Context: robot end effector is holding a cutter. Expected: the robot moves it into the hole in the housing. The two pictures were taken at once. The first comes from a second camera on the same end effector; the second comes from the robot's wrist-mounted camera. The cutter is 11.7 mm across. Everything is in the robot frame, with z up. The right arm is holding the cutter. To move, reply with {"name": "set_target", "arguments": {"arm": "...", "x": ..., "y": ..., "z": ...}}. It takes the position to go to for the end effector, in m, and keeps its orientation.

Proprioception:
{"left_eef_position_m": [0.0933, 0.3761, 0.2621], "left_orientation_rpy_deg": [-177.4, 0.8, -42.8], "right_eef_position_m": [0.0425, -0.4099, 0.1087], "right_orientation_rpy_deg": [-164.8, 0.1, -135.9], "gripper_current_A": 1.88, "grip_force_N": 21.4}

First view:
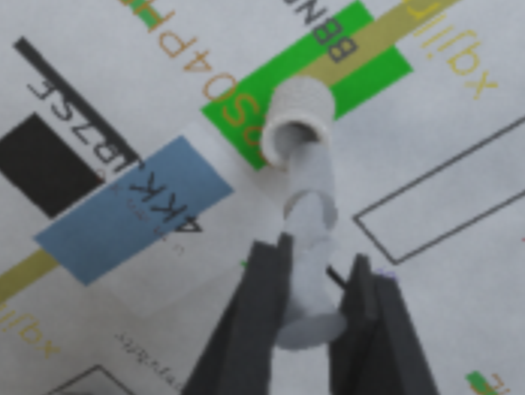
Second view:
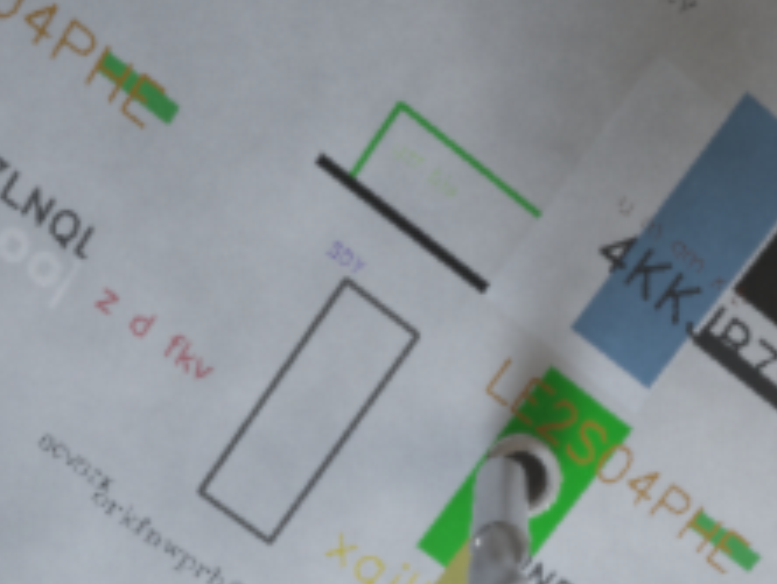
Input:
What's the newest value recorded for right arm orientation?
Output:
[-164.8, 0.1, -135.9]
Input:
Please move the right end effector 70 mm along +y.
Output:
{"name": "set_target", "arguments": {"arm": "right", "x": 0.0425, "y": -0.3399, "z": 0.1087}}
